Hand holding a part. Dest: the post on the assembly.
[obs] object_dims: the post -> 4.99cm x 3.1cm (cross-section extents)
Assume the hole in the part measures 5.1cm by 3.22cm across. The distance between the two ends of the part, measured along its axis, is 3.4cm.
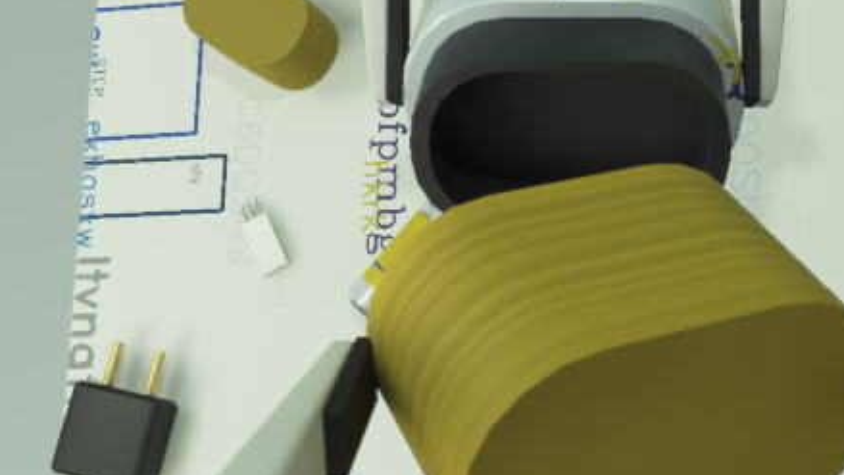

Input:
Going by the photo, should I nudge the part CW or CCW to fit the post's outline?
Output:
Nudge it 3.4° CCW.
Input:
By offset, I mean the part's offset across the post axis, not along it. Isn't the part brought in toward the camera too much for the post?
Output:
No
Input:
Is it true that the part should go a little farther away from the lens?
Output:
No
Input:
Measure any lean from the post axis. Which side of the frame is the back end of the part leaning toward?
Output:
Right
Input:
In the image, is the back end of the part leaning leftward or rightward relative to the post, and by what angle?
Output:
Rightward, 26.4°
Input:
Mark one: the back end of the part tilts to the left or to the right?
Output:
right
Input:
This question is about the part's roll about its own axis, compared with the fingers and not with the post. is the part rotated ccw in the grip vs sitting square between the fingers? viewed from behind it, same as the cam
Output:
no
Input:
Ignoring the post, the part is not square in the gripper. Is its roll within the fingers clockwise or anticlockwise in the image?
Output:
Clockwise
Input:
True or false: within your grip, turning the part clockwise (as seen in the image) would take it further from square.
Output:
True
